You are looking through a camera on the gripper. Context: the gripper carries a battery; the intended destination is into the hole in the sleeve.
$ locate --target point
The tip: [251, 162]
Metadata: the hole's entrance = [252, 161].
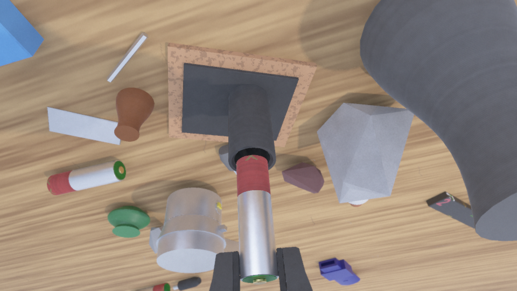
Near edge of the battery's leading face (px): [251, 154]
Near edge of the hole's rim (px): [251, 149]
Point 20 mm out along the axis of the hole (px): [254, 199]
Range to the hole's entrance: 14.6 cm
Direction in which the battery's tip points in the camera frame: [-0.07, -0.83, 0.55]
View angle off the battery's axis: 60 degrees
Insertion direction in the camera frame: [-0.06, -0.76, 0.64]
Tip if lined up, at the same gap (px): [252, 162]
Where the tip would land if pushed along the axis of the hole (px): [251, 161]
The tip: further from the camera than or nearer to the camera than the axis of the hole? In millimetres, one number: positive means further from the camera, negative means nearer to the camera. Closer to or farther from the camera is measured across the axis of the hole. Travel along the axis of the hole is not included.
0.0
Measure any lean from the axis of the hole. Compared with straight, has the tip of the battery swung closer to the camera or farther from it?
closer
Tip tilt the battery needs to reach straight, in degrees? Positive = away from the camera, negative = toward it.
+7°
